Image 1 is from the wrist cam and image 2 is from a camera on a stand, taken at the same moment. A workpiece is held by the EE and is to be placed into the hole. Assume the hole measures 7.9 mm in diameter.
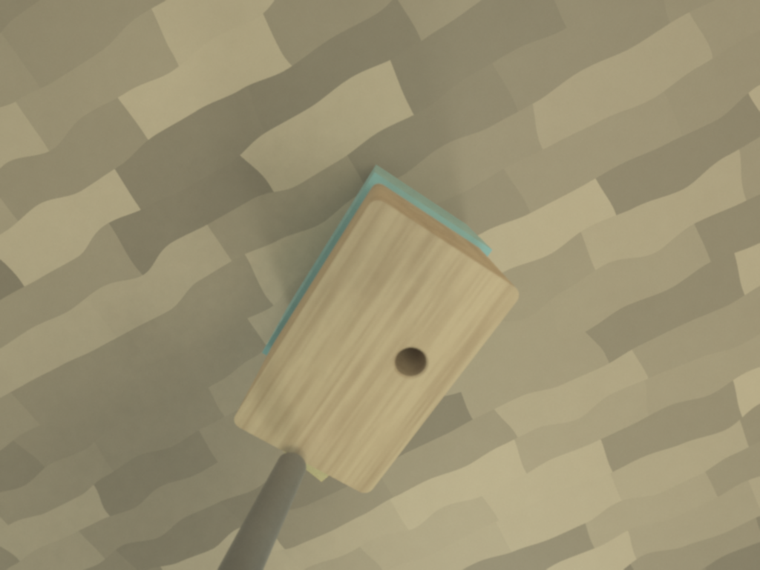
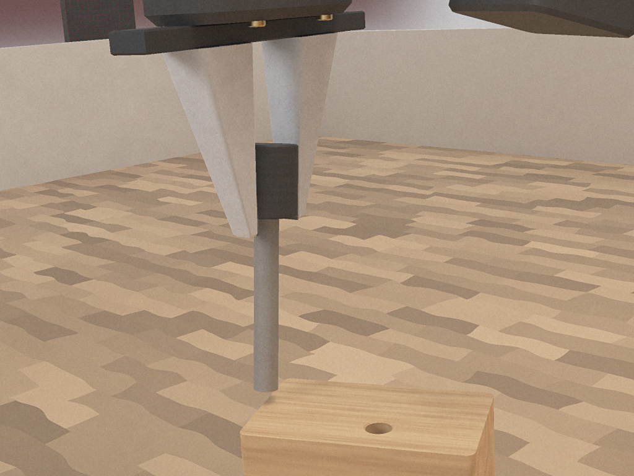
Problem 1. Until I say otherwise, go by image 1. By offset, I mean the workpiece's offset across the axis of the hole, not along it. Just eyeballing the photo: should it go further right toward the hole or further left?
It should go further right.
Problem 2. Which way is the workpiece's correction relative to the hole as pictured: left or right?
Right
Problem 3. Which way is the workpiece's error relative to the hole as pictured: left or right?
Left
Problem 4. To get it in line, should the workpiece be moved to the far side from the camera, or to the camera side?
To the camera side, 30.0 mm.
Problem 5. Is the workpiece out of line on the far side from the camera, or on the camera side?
On the far side from the camera, 30.0 mm.
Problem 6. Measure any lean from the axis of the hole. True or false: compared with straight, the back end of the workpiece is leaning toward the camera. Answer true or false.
true
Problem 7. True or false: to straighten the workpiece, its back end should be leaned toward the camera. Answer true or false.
false
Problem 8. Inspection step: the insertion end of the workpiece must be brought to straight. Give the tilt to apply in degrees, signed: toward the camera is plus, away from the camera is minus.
5°
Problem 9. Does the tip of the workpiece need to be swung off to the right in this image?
No.
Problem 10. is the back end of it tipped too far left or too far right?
left
